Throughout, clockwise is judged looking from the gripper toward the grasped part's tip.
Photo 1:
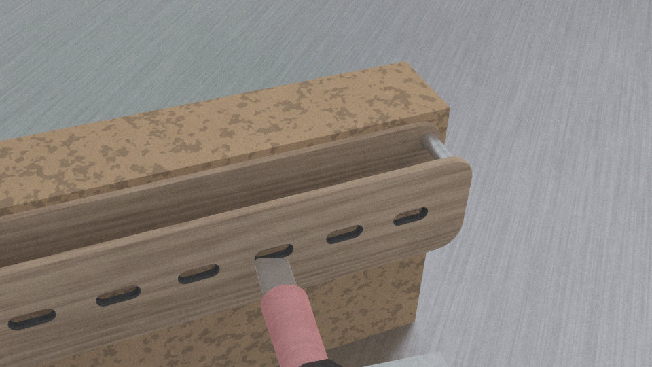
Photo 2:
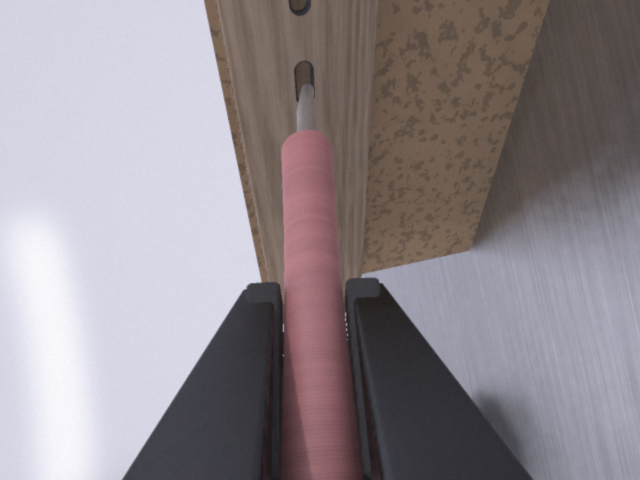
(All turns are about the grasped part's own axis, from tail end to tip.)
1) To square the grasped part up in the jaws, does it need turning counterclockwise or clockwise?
counterclockwise

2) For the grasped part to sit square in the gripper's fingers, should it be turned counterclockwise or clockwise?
counterclockwise

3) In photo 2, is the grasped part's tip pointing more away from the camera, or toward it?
away
